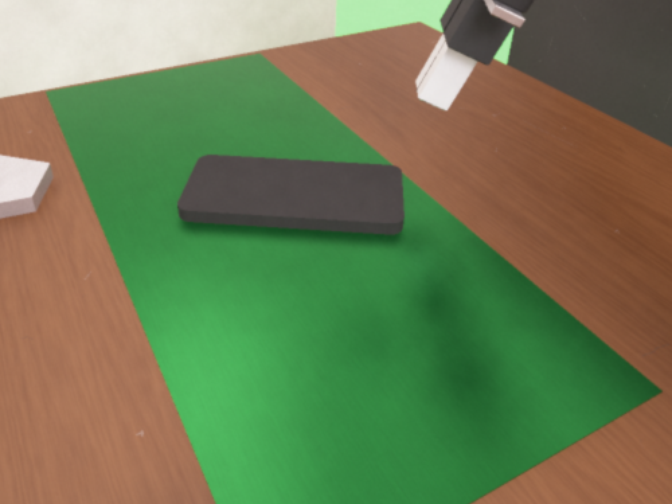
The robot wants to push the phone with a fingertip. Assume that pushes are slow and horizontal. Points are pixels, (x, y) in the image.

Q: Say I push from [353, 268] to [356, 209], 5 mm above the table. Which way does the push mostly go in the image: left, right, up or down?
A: up

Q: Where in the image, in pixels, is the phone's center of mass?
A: [294, 191]

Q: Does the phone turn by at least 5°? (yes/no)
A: yes
